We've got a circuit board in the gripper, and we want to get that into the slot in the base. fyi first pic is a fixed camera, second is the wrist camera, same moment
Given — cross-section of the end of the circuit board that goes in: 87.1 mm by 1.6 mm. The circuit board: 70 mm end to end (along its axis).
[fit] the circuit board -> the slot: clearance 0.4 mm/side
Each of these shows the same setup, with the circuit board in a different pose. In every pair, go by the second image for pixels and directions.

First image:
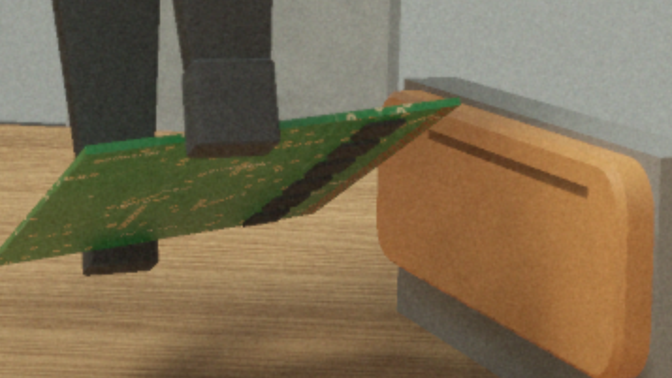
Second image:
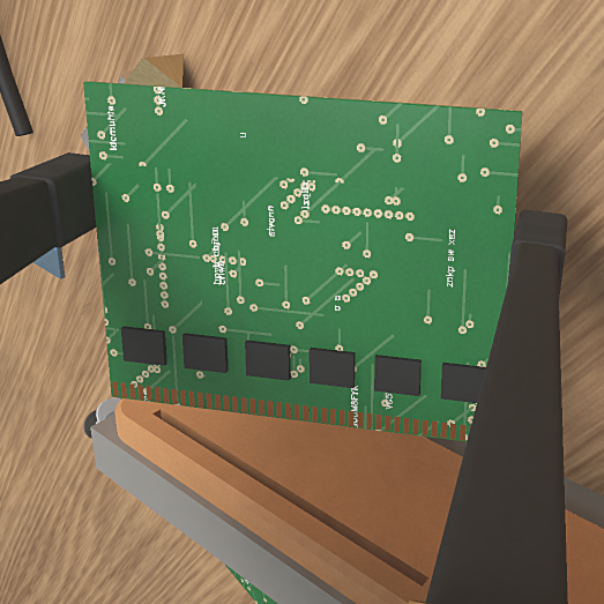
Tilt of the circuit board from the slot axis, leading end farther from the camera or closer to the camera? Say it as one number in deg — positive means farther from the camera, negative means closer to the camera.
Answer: -6.3
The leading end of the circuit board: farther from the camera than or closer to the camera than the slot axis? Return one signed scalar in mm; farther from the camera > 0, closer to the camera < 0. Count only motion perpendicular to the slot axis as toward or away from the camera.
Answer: -7
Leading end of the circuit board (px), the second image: (300, 419)

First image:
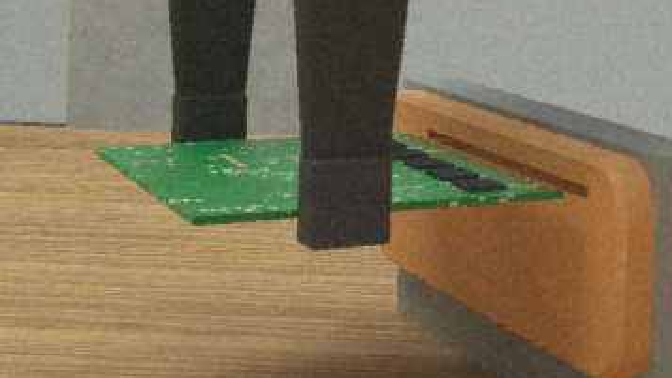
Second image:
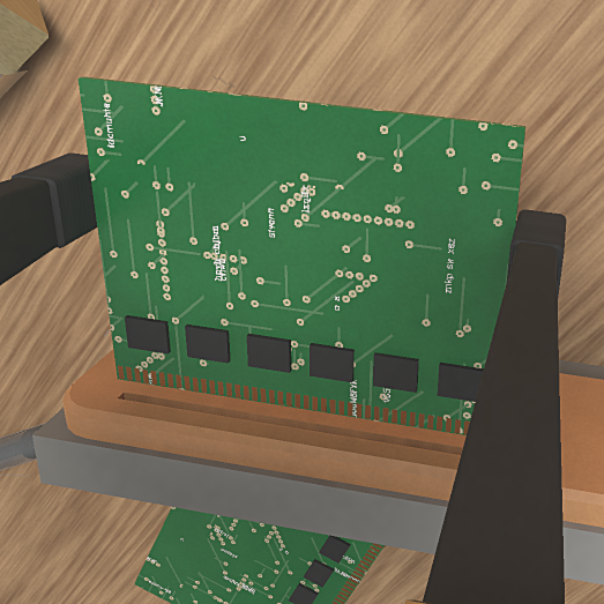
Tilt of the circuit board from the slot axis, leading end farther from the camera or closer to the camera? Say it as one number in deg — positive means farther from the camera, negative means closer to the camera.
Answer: 0.0
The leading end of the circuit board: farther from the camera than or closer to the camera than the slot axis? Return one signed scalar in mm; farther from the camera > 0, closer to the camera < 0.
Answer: 0
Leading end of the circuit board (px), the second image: (301, 407)

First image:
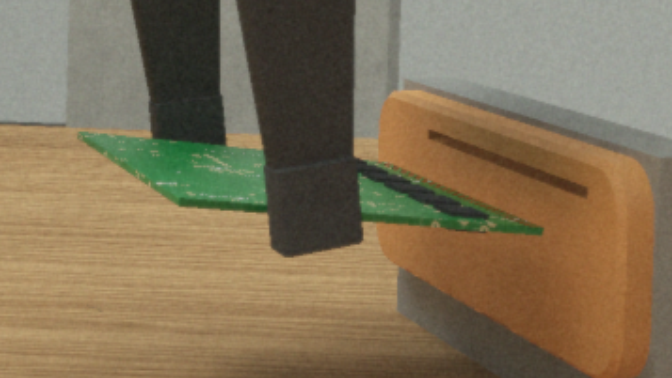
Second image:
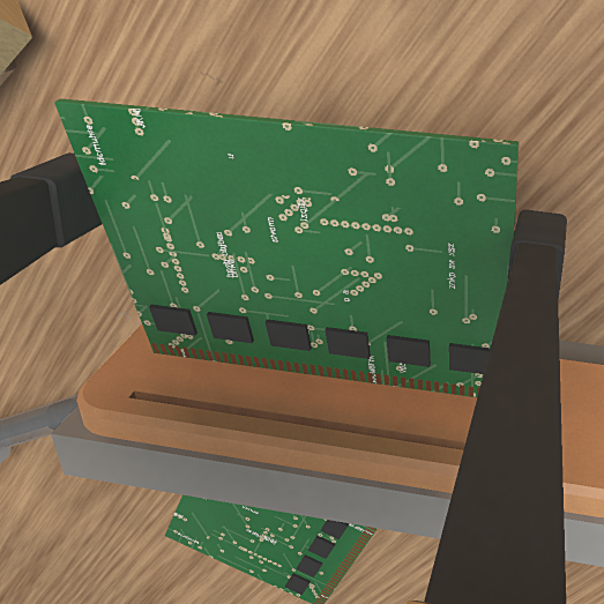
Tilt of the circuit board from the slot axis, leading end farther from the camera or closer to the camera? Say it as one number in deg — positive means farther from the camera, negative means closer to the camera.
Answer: 7.8
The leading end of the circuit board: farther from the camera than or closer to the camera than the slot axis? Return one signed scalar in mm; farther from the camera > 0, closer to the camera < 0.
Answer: 6
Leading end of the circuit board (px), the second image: (325, 374)

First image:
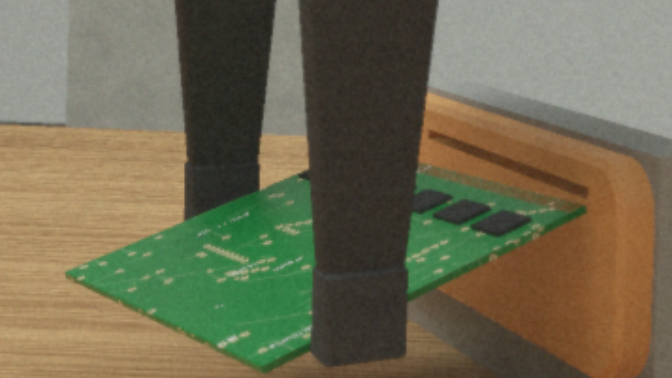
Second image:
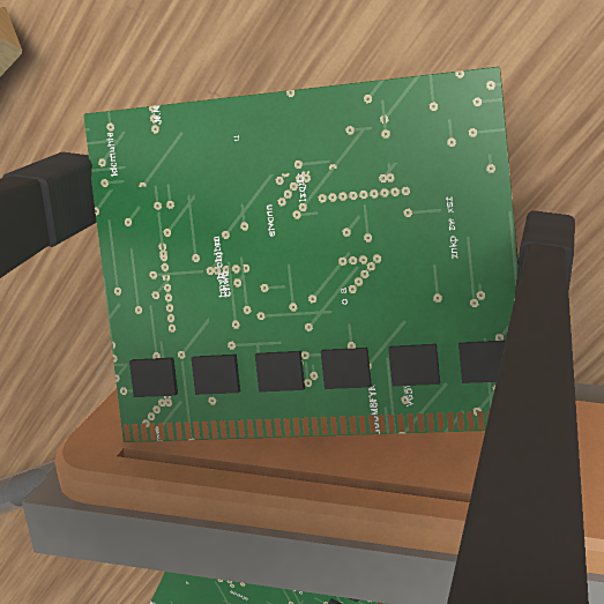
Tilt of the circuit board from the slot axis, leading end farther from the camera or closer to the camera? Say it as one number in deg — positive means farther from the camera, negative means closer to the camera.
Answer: -20.0
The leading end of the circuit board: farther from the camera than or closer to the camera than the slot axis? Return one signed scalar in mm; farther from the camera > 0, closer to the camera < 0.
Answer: 3
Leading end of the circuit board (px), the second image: (319, 435)

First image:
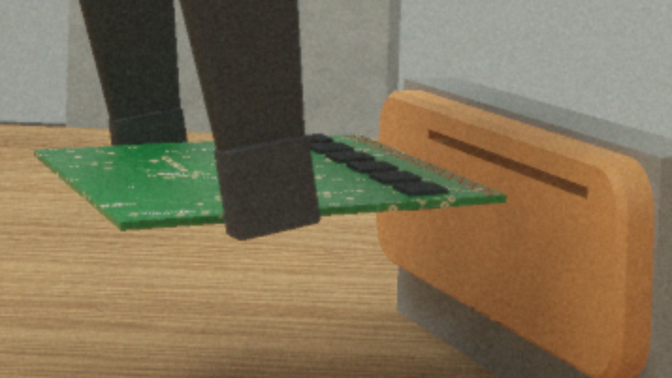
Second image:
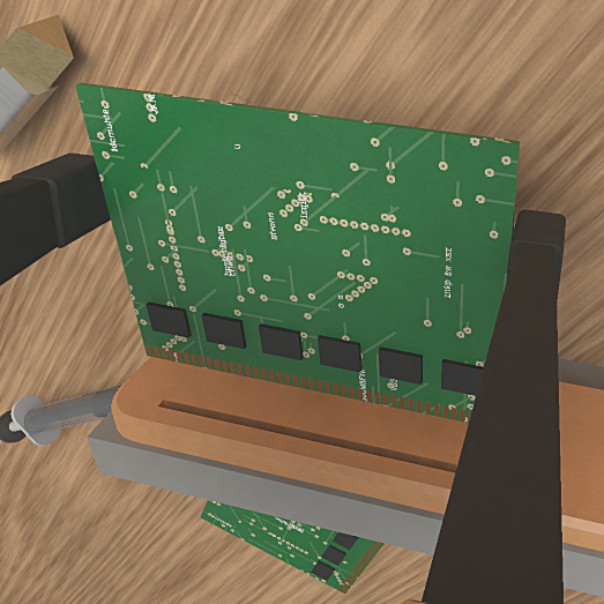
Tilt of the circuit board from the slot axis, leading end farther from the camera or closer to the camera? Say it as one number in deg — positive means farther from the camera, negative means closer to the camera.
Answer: 0.0
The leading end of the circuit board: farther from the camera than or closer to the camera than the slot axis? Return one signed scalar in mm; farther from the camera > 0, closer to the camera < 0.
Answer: 0
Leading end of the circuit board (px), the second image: (315, 388)
